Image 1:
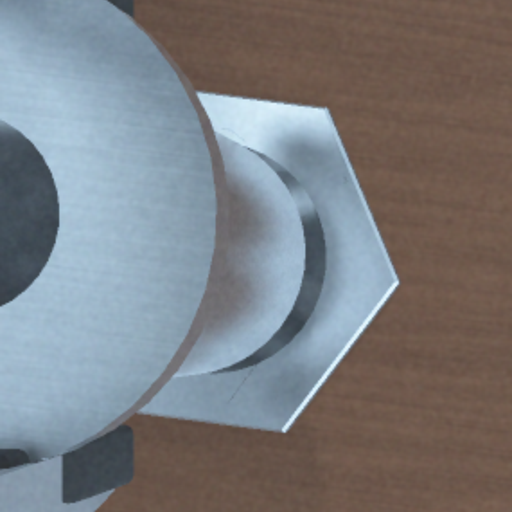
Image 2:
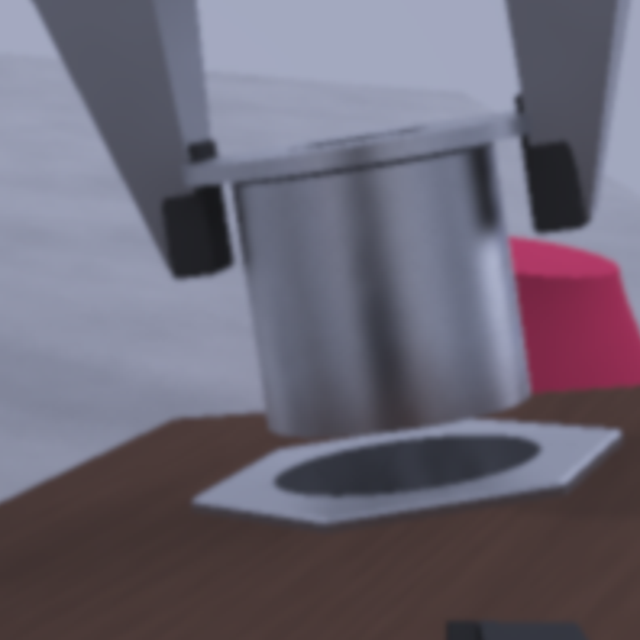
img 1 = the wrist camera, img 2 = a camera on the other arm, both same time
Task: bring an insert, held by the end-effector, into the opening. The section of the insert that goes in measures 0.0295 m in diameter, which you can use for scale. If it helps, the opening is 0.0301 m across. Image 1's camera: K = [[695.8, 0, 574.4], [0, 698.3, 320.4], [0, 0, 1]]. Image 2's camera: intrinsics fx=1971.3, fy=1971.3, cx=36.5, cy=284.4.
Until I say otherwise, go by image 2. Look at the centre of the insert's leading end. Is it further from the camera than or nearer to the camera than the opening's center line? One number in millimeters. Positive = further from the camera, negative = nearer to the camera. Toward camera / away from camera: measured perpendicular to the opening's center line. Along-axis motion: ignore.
0.1
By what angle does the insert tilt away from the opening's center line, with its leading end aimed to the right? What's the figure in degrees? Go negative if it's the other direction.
0
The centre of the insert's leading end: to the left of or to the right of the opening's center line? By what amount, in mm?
0.0 mm
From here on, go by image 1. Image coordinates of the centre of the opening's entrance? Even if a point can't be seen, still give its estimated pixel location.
[210, 257]
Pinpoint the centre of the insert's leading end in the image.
[183, 252]
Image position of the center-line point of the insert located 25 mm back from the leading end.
[17, 223]
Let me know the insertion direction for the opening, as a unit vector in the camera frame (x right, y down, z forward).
[0.00, 0.00, 1.00]
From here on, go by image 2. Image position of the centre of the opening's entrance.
[405, 464]
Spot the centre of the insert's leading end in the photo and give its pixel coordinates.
[397, 408]
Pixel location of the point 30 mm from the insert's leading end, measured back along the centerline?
[358, 145]
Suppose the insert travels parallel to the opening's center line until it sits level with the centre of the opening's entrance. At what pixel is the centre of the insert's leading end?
[405, 463]
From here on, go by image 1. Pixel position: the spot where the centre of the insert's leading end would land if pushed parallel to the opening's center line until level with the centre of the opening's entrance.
[211, 257]
